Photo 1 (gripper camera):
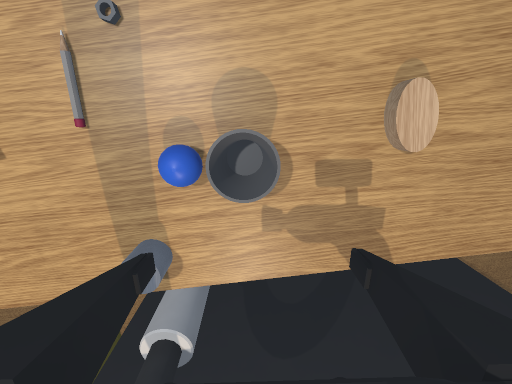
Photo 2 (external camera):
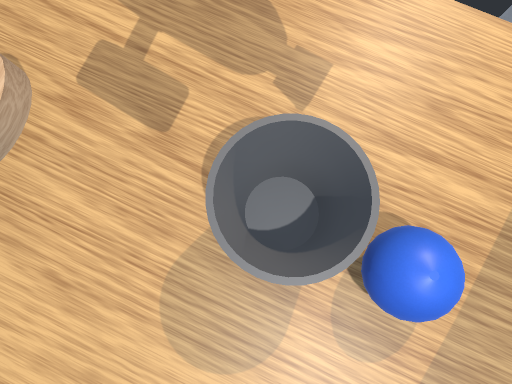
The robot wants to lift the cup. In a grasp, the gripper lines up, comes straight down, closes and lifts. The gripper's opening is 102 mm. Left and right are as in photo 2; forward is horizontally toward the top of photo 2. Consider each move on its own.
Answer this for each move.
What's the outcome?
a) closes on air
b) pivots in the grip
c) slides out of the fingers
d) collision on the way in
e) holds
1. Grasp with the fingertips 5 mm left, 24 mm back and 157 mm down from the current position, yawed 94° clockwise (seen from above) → e
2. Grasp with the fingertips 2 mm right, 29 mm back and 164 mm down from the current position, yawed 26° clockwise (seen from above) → e
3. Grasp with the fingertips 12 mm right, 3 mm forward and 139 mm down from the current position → c
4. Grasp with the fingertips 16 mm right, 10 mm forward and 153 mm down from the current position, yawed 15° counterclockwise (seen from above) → c
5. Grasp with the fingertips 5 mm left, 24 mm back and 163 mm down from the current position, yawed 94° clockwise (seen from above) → e
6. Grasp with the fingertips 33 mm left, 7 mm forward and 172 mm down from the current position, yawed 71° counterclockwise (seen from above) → c
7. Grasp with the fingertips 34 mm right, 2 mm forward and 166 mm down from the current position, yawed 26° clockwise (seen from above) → d
